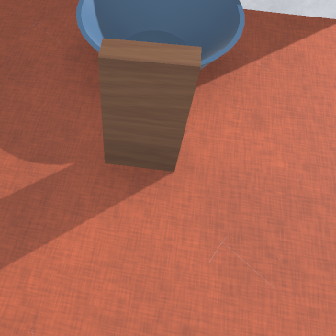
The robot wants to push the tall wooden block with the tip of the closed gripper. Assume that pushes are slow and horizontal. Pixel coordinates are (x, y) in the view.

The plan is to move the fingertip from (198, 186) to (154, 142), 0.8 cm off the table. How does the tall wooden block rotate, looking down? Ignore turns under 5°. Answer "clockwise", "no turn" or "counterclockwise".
counterclockwise
